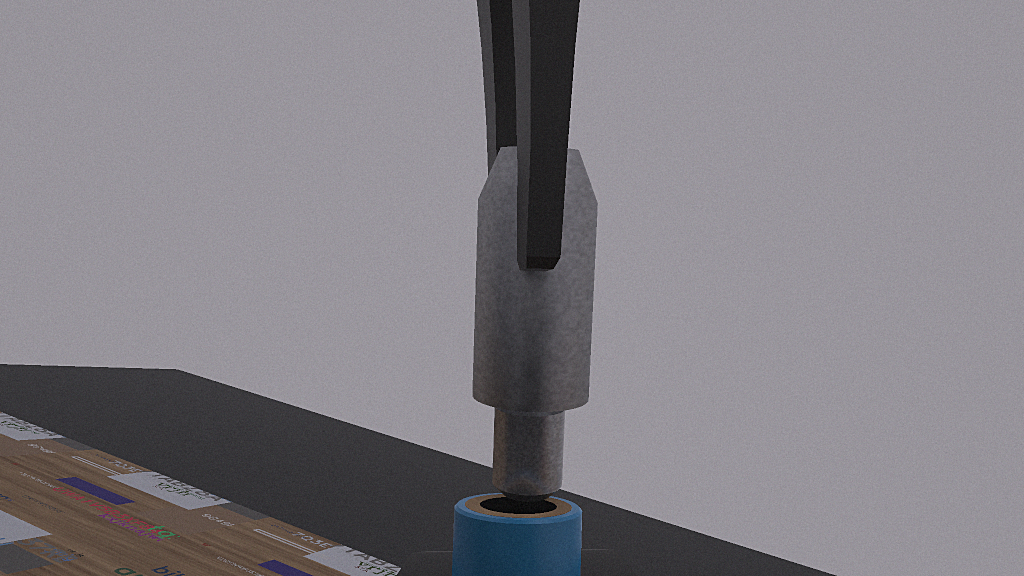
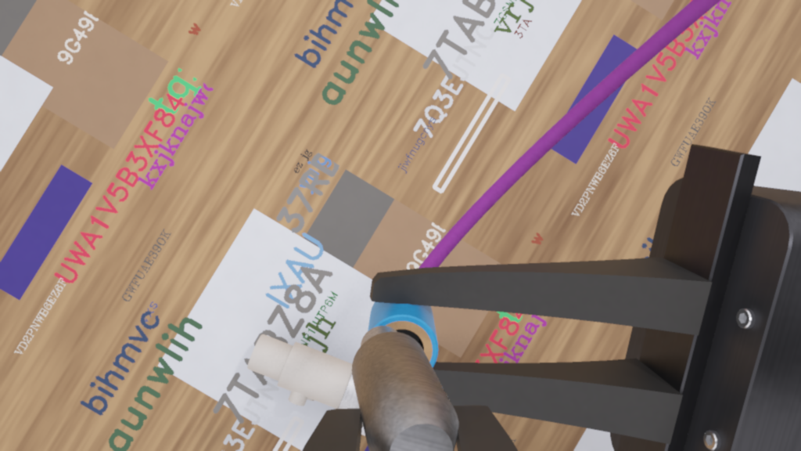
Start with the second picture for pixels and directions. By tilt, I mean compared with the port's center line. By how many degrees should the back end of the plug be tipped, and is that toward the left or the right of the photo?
9°, toward the left.

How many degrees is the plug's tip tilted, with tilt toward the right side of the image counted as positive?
-9°

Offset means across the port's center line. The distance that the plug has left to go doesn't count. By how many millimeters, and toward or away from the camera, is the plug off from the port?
1.8 mm toward the camera.

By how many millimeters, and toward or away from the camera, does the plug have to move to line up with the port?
1.8 mm away from the camera.

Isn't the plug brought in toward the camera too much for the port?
Yes

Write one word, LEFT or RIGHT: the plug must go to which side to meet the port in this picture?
RIGHT

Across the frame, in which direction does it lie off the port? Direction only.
left
